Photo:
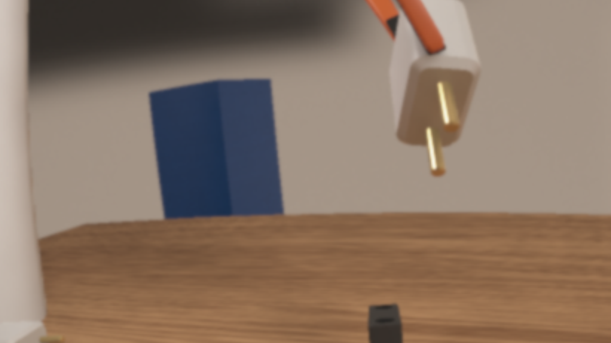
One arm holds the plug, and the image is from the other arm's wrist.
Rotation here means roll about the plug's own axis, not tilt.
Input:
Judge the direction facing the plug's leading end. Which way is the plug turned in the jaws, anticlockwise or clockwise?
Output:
clockwise
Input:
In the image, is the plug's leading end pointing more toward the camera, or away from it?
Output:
toward
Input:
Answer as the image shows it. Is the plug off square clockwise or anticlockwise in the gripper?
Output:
clockwise
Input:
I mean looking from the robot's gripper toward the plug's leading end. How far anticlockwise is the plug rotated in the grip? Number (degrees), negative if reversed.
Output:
14
